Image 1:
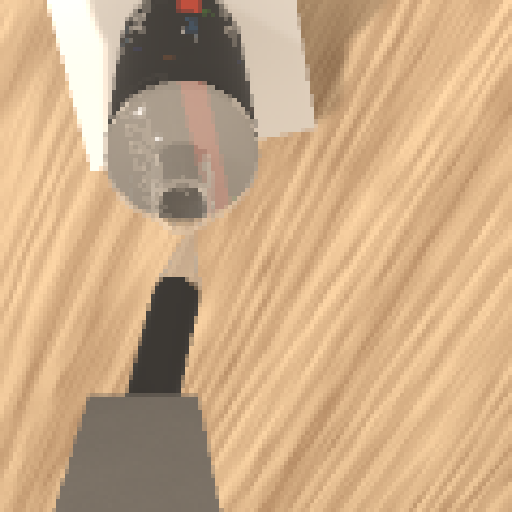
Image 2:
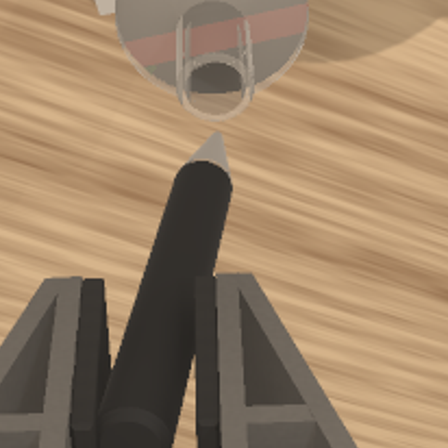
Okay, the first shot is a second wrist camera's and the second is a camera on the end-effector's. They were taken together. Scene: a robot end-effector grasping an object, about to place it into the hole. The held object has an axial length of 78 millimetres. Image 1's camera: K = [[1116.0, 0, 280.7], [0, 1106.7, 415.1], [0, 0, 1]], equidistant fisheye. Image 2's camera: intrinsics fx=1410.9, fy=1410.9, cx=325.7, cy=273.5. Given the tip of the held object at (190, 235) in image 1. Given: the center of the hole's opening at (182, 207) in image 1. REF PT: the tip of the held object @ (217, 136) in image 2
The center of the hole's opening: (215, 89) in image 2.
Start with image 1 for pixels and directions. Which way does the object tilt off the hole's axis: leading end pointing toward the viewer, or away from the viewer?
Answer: Toward

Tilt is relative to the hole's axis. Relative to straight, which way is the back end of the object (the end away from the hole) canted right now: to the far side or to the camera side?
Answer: Far side

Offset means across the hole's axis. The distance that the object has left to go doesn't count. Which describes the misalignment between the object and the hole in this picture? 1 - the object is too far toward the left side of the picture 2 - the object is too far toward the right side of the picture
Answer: 2

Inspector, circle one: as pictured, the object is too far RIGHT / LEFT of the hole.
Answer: Right

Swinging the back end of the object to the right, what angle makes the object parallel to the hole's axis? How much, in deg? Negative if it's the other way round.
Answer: 9

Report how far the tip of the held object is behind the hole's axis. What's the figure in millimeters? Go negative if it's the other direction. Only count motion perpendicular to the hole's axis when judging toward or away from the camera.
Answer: 0
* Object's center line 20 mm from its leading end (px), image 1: (174, 303)
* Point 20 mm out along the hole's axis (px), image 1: (183, 258)
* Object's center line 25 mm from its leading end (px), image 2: (196, 211)
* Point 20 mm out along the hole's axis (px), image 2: (218, 159)
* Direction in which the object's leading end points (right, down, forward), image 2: [0.04, -0.48, 0.88]
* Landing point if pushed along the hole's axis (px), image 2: (215, 97)
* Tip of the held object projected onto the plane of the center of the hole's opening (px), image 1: (190, 207)
